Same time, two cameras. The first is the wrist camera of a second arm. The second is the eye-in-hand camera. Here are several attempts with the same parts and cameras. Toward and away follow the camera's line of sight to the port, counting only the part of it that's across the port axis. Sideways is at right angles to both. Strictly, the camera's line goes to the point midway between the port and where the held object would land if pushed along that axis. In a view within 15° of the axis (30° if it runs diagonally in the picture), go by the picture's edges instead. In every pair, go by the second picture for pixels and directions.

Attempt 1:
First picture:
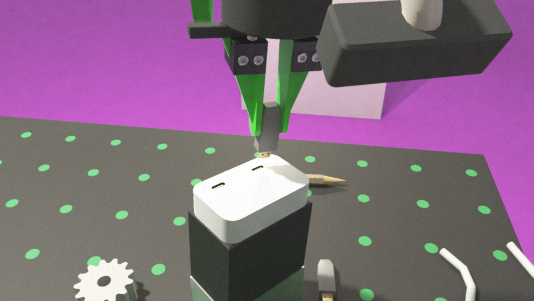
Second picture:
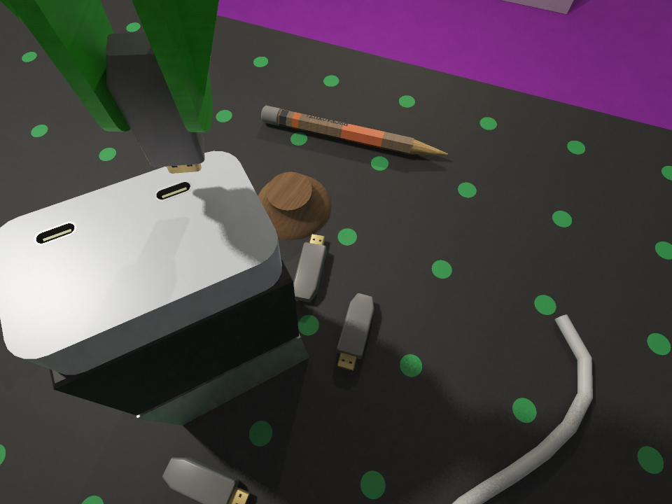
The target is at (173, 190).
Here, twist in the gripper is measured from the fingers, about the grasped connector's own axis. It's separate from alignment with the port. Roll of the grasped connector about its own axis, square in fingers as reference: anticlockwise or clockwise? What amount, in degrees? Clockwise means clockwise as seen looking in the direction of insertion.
Anticlockwise, 7°

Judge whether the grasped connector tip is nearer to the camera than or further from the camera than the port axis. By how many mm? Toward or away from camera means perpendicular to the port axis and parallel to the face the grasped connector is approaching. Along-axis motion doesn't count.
Further, 0.1 mm

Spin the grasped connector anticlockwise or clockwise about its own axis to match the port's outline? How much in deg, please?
Anticlockwise, 19°
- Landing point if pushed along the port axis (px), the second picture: (191, 183)

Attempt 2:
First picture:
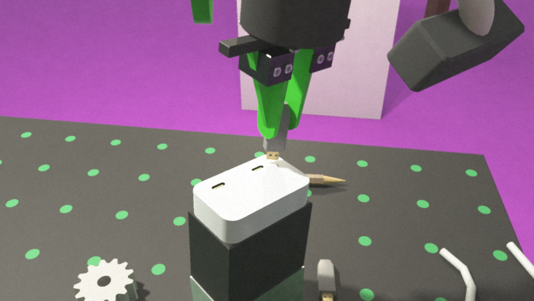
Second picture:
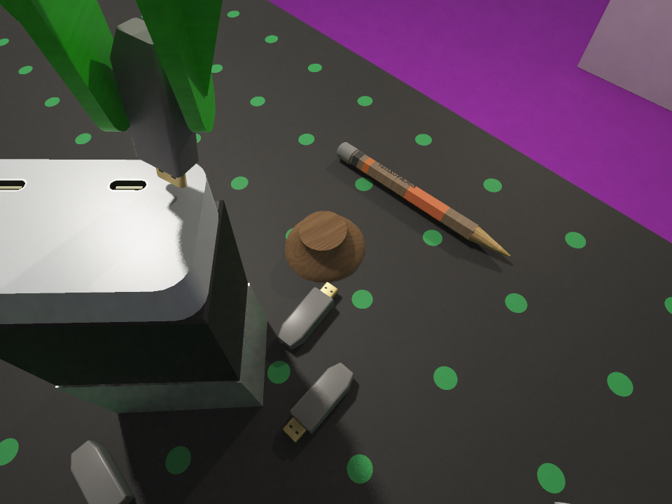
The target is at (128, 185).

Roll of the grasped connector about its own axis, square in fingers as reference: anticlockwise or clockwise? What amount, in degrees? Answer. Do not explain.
Clockwise, 28°

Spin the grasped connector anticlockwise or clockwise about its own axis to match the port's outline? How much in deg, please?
Anticlockwise, 28°
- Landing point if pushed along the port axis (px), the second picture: (174, 186)

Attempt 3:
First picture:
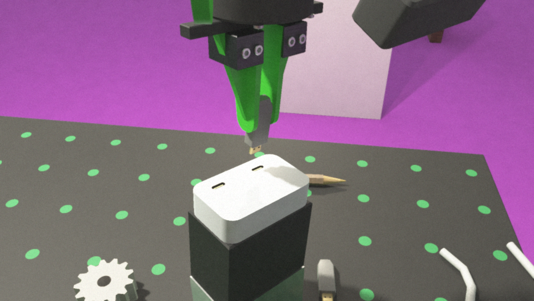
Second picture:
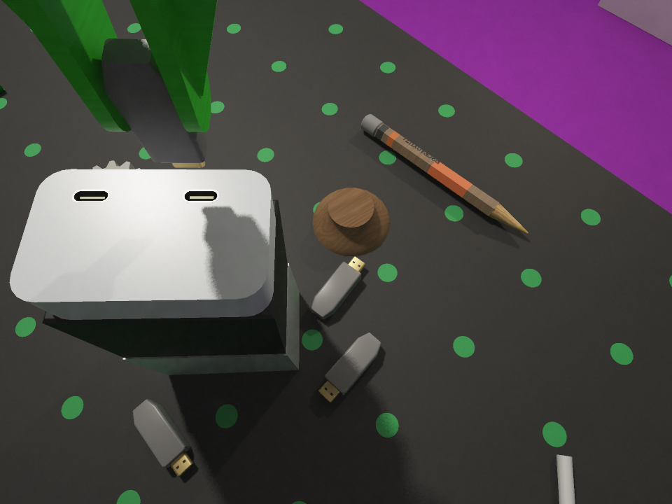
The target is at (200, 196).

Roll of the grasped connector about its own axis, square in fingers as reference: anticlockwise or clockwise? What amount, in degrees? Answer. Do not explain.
0°

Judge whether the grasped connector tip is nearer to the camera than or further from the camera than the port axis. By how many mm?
Further, 2.9 mm

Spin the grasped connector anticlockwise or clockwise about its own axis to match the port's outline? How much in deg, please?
0°
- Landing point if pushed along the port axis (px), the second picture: (199, 187)

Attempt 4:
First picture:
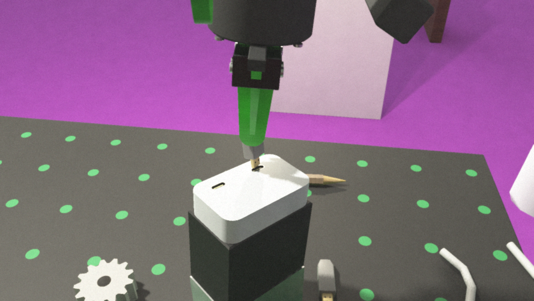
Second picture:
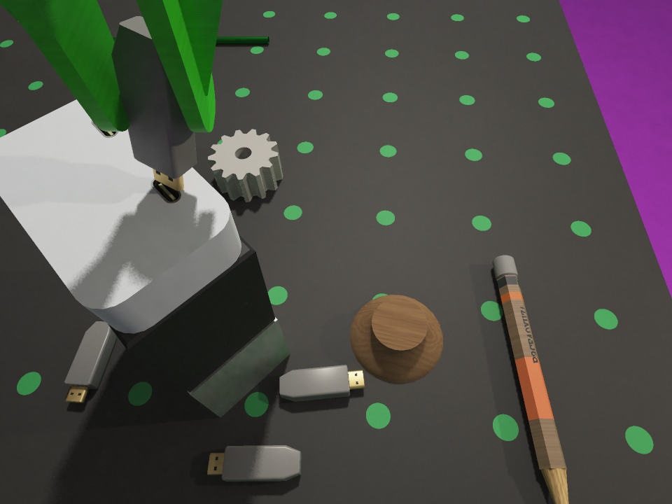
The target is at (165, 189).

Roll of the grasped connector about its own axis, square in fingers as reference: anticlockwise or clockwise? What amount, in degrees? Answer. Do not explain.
Clockwise, 28°

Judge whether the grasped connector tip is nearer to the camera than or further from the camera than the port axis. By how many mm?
Further, 0.5 mm

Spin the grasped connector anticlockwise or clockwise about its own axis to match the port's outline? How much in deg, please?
Clockwise, 19°
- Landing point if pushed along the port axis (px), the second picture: (170, 185)

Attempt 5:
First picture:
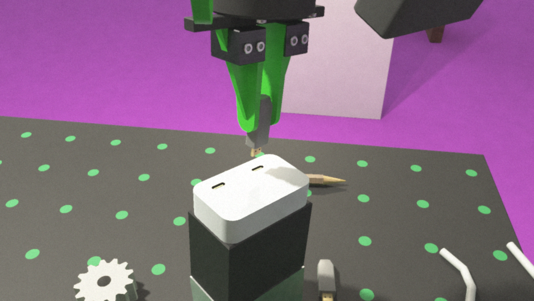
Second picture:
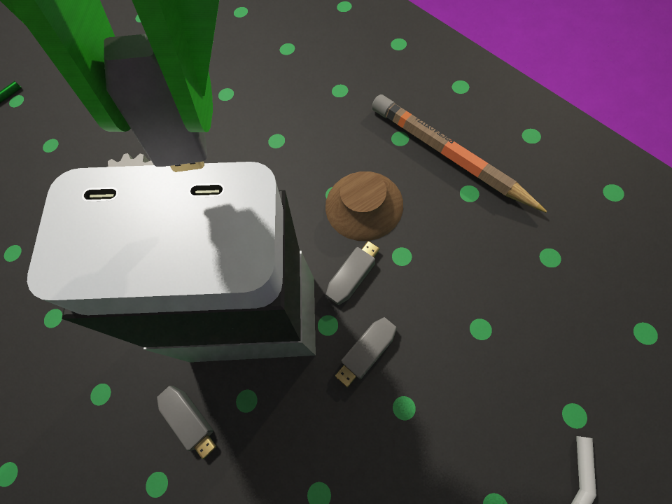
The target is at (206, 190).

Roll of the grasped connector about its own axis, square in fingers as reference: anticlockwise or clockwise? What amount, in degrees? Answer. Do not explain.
Anticlockwise, 10°

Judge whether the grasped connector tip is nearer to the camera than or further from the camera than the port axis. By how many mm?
Further, 1.5 mm

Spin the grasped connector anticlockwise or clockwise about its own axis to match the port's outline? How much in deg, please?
Clockwise, 9°
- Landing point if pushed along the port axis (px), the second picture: (201, 187)
